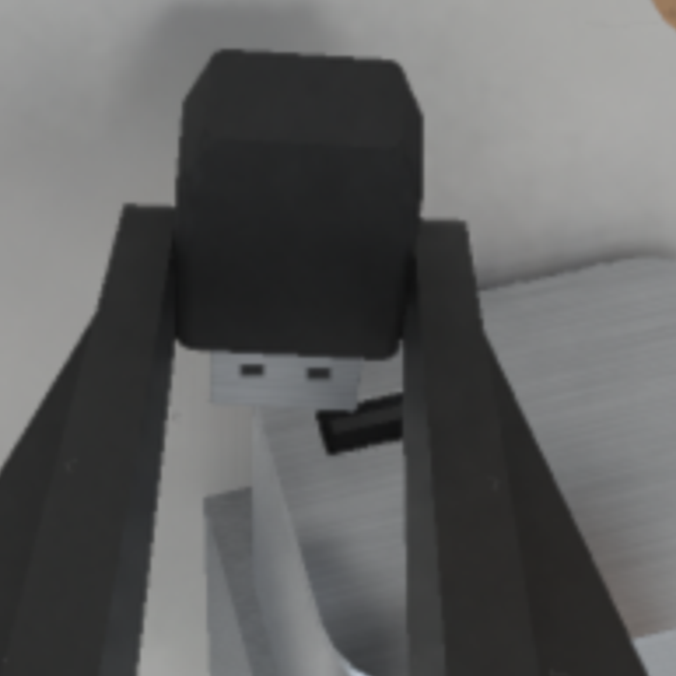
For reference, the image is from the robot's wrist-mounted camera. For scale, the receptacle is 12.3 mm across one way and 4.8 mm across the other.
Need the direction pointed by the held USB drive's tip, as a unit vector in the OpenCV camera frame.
[-0.10, 0.58, 0.81]
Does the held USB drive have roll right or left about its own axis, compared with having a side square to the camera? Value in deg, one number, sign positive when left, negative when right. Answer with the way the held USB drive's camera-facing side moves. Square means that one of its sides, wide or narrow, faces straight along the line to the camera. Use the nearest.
-1
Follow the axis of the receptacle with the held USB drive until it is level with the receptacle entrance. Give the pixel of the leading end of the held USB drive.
x=281, y=475
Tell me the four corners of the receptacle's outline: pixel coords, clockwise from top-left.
x=313, y=411, x=445, y=382, x=460, y=426, x=327, y=457
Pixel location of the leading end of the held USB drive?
x=284, y=385
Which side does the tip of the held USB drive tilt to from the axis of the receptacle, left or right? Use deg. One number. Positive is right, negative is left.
-2
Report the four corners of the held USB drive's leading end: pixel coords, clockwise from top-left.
x=212, y=358, x=357, y=365, x=356, y=412, x=208, y=405
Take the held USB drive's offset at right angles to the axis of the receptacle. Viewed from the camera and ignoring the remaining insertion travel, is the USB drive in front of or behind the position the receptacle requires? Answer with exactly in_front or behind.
in_front
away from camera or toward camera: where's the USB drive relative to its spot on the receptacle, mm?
toward camera, 6.3 mm
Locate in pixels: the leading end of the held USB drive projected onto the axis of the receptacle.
x=395, y=327
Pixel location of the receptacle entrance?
x=387, y=419
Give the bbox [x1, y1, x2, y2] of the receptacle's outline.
[313, 382, 460, 457]
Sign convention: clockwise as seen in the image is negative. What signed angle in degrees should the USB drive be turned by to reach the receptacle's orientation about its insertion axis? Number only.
17
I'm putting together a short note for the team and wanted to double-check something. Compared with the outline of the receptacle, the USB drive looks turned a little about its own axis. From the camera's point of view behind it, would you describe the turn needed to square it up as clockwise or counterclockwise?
Counterclockwise
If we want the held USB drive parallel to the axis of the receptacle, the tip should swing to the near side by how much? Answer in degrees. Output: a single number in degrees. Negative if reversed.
1
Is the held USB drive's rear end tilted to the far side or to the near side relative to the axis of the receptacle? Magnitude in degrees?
1° to the near side
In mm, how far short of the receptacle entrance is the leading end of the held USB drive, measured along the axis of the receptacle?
14.7 mm
